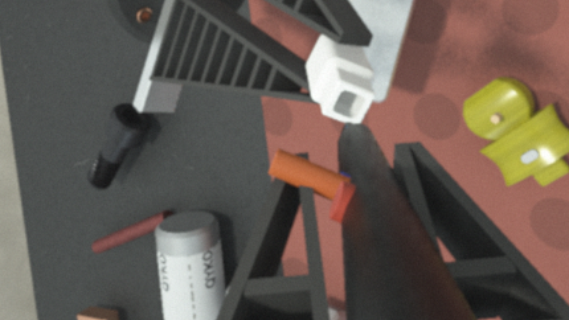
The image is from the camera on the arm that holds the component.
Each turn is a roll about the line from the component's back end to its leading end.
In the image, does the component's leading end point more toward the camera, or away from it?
away

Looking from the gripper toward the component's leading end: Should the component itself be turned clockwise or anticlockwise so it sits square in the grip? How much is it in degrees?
28 degrees anticlockwise
